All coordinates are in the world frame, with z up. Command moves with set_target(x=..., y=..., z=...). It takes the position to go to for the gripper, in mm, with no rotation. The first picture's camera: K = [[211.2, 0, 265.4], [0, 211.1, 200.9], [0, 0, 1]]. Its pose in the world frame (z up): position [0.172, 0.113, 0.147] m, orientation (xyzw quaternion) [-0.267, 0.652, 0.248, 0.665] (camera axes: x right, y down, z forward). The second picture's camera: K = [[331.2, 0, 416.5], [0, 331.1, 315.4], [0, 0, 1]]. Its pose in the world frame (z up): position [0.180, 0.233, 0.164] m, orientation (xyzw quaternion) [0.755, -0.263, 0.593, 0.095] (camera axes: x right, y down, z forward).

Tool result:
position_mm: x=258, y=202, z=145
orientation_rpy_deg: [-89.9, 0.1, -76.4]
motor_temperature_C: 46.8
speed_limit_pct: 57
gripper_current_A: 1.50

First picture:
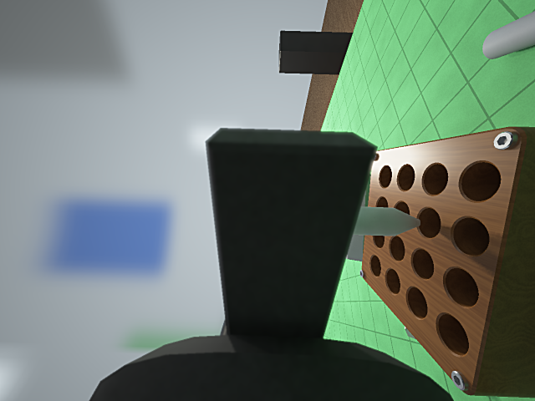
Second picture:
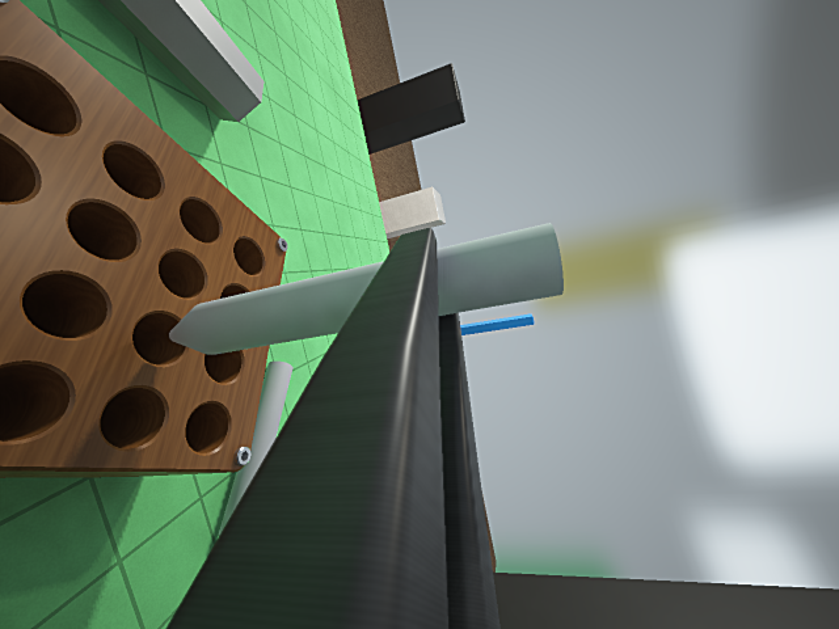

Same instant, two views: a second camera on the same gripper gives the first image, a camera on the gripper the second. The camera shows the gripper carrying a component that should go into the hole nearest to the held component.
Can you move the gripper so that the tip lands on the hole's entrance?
set_target(x=258, y=202, z=140)
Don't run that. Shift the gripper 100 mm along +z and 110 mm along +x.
set_target(x=368, y=202, z=245)
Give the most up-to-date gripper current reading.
1.50 A
